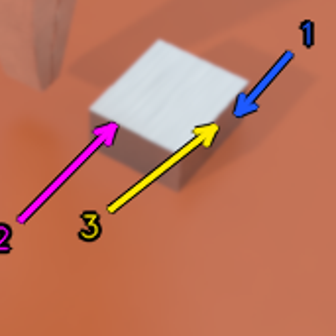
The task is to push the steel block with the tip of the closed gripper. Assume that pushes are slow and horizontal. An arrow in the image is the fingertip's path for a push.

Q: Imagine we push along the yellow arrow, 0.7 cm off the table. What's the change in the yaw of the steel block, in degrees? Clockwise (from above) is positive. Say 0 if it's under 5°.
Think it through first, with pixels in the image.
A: The push goes from (110, 209) to (213, 127).
In the image, it goes mostly right.
The center of mass is at (168, 114).
The push's line passes below the center of mass.
Pushing right, below the center of mass, turns it counterclockwise.
Answer: -32
